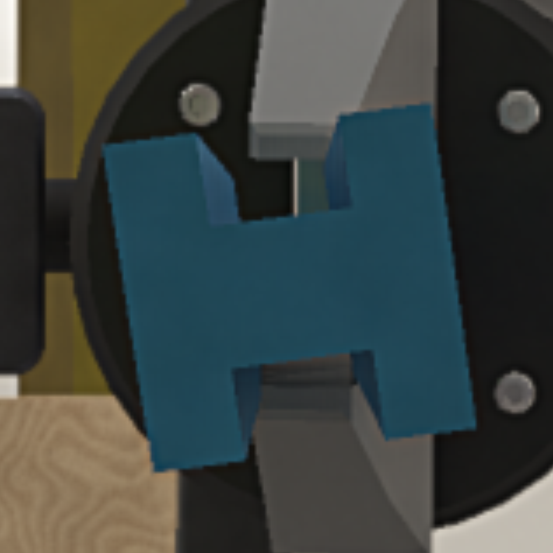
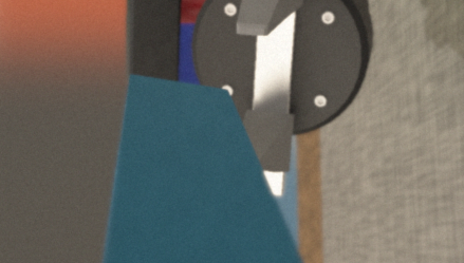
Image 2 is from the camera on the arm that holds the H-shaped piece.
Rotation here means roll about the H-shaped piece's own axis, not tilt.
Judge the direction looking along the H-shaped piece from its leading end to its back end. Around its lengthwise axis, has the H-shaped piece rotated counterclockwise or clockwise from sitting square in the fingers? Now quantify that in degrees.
counterclockwise, 8°

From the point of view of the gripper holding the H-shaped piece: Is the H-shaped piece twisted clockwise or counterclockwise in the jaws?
clockwise

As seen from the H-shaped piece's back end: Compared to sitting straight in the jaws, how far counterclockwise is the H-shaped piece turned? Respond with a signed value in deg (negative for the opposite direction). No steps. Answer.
-8

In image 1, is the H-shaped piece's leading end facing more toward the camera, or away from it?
toward

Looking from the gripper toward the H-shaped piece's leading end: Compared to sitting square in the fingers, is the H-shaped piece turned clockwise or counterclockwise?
clockwise
